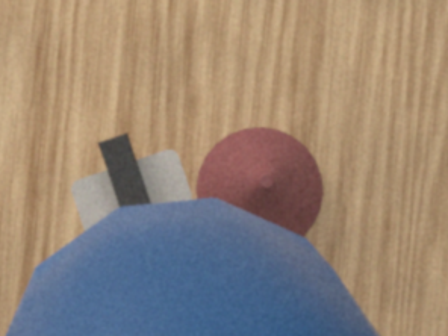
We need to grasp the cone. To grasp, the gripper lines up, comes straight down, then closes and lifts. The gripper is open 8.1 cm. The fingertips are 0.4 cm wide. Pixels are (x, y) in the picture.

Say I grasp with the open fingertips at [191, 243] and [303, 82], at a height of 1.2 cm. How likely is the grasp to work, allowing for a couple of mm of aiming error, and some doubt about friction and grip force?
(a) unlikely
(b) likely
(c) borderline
c
